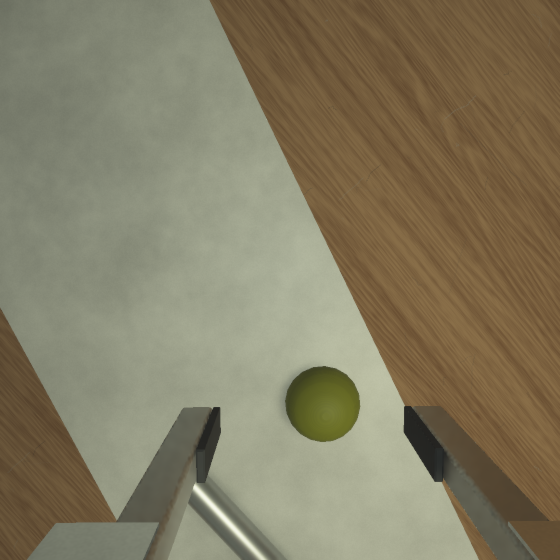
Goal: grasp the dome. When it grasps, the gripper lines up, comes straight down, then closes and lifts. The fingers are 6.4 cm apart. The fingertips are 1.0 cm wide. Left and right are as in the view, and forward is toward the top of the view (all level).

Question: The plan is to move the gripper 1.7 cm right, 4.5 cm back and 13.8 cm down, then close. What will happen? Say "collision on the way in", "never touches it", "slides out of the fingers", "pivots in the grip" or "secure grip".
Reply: slides out of the fingers

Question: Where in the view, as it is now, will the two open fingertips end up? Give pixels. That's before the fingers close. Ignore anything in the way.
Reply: (275, 405) and (373, 404)

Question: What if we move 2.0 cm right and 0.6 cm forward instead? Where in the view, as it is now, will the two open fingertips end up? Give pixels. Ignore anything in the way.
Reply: (276, 404) and (460, 403)
